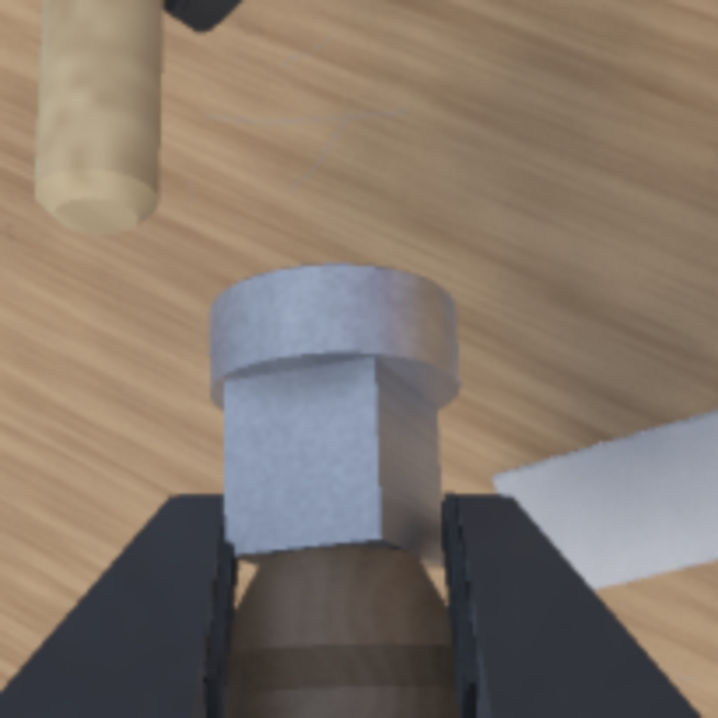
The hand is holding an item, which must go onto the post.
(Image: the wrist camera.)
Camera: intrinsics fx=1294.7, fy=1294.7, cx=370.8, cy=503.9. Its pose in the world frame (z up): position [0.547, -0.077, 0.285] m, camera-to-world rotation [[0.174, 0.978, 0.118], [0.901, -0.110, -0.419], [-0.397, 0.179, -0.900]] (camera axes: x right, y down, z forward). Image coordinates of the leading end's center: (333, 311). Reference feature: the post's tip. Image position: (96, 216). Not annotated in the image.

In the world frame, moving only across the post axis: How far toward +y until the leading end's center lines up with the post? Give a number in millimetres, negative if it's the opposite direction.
-21.1
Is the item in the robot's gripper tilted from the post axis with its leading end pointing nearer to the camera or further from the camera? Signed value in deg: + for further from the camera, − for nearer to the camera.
0
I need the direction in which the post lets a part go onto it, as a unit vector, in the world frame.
[-0.93, 0.00, -0.37]
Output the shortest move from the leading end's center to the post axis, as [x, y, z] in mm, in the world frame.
[-3.8, -21.1, 9.6]
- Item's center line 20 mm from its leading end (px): (338, 510)
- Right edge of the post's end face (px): (138, 218)
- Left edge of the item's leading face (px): (209, 309)
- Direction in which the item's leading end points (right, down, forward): [-0.03, -0.97, 0.22]
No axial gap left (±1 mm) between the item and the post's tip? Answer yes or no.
No
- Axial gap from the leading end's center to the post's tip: 10.3 mm
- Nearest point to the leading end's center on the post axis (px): (93, 314)
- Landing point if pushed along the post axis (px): (332, 214)
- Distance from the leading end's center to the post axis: 23.5 mm
